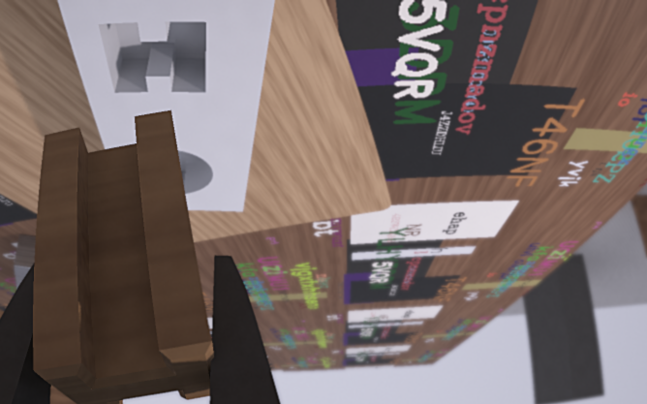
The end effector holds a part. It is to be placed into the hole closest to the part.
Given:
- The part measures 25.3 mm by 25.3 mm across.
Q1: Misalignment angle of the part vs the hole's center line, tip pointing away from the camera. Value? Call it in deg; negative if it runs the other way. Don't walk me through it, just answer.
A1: 13
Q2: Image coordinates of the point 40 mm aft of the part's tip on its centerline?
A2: [132, 333]
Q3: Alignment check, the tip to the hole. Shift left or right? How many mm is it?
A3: Right, 4.8 mm
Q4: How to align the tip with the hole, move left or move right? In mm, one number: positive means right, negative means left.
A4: 4.8
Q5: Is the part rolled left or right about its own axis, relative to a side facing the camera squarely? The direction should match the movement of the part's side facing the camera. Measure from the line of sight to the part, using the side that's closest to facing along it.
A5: Left
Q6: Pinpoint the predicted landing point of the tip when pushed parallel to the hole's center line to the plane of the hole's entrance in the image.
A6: [144, 29]
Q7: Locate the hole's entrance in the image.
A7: [155, 59]
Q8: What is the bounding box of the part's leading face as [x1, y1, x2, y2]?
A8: [56, 115, 175, 201]
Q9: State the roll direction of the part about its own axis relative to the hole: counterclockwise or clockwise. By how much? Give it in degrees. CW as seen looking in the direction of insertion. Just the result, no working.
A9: Counterclockwise, 2°
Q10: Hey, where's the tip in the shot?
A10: [118, 161]
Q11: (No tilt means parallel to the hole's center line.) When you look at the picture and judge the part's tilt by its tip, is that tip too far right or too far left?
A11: The tip is too far left.
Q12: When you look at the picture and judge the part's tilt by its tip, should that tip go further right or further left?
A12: The tip should go further right.
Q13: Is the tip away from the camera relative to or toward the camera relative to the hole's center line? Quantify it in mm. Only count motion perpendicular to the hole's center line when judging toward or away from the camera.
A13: Toward, 11.0 mm
